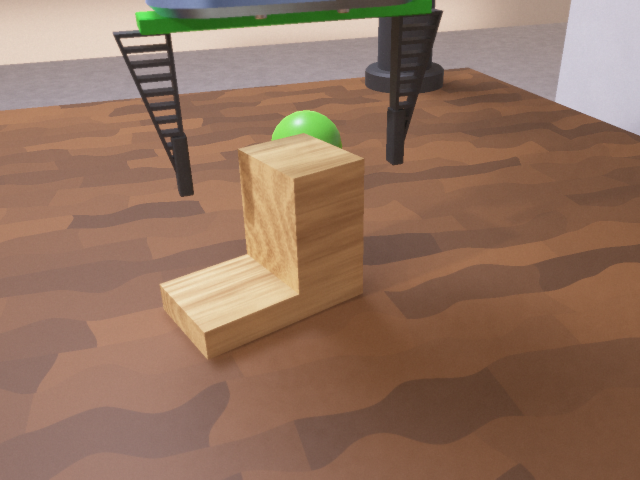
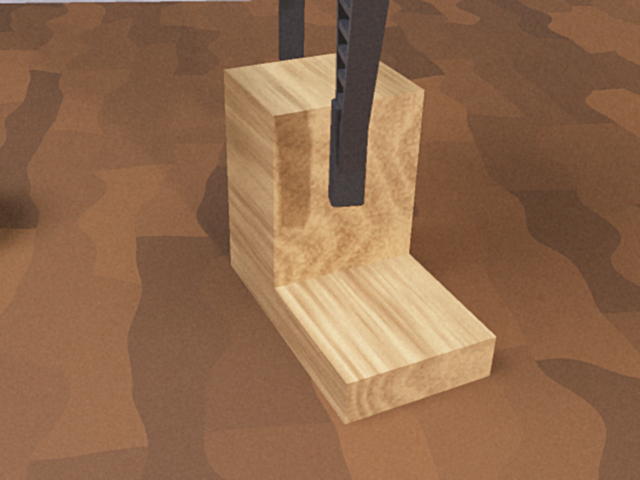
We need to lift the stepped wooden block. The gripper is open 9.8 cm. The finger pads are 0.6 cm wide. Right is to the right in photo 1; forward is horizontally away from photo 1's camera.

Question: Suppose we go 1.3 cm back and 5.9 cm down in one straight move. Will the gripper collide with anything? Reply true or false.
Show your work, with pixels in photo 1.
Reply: Path of the gripper's tip: (295, 176) to (299, 295)
Height above the table: 6.0 cm to 0.1 cm
After 4.7 cm, a finger hits the stepped wooden block at (189, 294).
Answer: true
